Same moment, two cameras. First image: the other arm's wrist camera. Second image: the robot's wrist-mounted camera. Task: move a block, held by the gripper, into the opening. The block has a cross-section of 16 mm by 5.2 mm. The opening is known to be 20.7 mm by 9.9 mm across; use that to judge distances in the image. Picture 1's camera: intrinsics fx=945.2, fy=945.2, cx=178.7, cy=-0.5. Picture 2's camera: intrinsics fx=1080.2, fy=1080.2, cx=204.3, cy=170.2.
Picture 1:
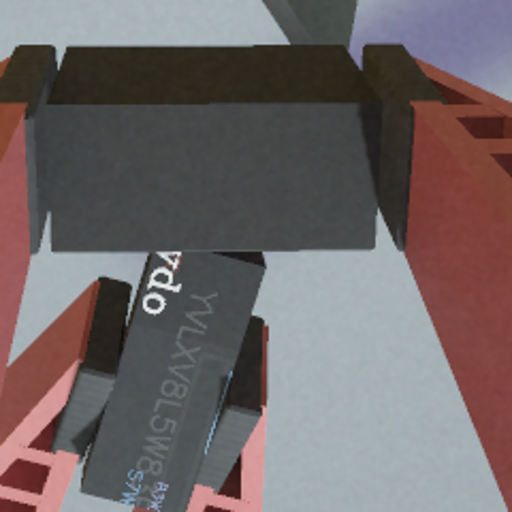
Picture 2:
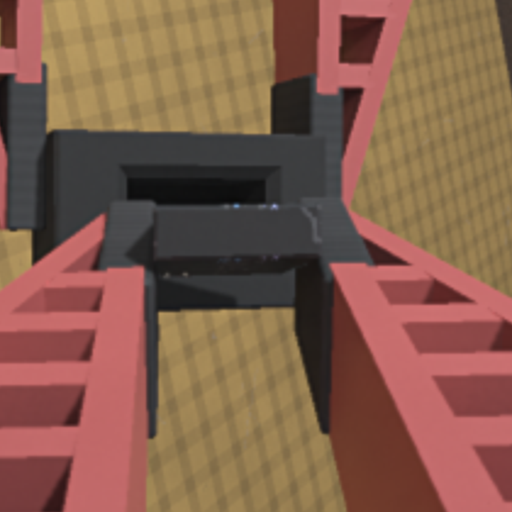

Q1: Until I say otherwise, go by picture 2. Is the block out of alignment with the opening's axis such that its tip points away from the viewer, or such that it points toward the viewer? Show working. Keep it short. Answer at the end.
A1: Tip at (219,256)
30 mm back along its center line: (231,240)
If it were straight, that would be at (310,257)
The difference has a component of 73.8 px toward the viewer
At about 8.76 px/mm, that's 73.8 / 8.76 = 8.4 mm
Its tail end leans asin(8.4 / 30) = 16° that way, so its tip points away from the viewer
So: away
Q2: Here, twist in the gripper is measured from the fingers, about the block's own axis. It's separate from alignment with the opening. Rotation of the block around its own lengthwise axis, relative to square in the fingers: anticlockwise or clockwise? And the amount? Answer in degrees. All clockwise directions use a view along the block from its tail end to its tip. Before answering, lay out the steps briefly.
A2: Across its tip, its midline runs from (159,257) to (279,254)
Square in the fingers, that would run from (159,257) to (279,254)
So it's rolled about 0°
So: 0 degrees
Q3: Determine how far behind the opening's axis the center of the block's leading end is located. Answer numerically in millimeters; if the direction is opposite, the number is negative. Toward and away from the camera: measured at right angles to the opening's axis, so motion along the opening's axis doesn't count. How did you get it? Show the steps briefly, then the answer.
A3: Picture 2: tip at (219,256), opening at (202,212)
Picture 1: tip at (212,242), opening at (214,212)
Let g be the gap along the axis, d the offset away from picture 2's camera, and s the offset downward in picture 2
s ≈ 6.0 mm
In picture 2 it looks 1.8 mm out along the axis: 0.31 g + 0.95 d - 0.06 s = 1.8
In picture 1 it looks 4.2 mm out along the axis: 0.9 g - 0.01 d - 0.44 s = 4.2
Solving: g = 7.6 mm, d = -0.2 mm
So: -0.2
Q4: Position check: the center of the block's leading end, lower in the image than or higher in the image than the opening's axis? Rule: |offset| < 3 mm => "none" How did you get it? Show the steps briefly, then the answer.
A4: Tip at (219,256), opening at (202,212)
Gap along the axis ≈ 7.5 mm
Pushed straight in, it lands at (202,255)
Its miss has a component of 42.9 px toward the bottom of the picture
Scale that way ≈ 7.15 px/mm
Offset = 42.9 / 7.15 = 6.0 mm
So: lower
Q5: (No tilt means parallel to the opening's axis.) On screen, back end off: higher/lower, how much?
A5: Higher, 4°
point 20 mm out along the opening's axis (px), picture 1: (213,344)
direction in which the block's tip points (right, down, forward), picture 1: [0.28, -0.95, -0.15]
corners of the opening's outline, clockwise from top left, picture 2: (130,176), (270,178), (271,247), (130,248)
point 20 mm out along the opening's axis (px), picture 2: (252,207)
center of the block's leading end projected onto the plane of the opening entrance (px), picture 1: (212,193)
